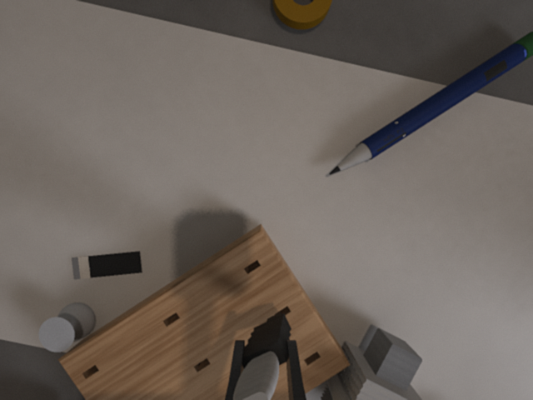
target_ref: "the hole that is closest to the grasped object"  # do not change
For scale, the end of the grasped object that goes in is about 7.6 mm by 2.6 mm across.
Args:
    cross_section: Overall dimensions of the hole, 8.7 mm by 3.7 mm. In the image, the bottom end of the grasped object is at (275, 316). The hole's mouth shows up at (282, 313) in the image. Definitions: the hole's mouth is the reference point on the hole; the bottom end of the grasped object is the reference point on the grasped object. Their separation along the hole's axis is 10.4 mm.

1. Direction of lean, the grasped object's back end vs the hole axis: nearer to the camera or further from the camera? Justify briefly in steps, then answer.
Tip at (275, 316)
50 mm back along its center line: (263, 359)
If it were straight, that would be at (283, 382)
The difference has a component of 24.0 px nearer to the camera
At about 2.92 px/mm, that's 24.0 / 2.92 = 8.2 mm
Its back end leans asin(8.2 / 50) = 9° that way, so its tip points further from the camera
Answer: nearer
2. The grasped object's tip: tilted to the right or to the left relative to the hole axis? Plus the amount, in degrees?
6° right
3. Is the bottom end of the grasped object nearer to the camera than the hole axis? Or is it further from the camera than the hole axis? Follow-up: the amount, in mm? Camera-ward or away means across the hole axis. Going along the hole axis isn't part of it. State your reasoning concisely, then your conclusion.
Tip at (275, 316), hole at (282, 313)
Gap along the axis ≈ 10.4 mm
Pushed straight in, it lands at (274, 308)
Its miss has a component of 6.1 px nearer to the camera
Scale that way ≈ 1.8 px/mm
Offset = 6.1 / 1.8 = 3.4 mm
Answer: 3.4 mm nearer
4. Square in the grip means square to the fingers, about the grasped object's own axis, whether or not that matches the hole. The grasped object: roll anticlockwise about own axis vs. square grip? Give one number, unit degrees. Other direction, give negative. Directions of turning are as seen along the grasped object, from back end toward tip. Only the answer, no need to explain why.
26
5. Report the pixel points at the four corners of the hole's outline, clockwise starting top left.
(273, 314), (287, 306), (290, 311), (277, 320)
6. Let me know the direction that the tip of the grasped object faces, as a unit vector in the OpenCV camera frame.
[0.12, 0.12, 0.99]
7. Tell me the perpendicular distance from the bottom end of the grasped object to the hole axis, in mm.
5.0
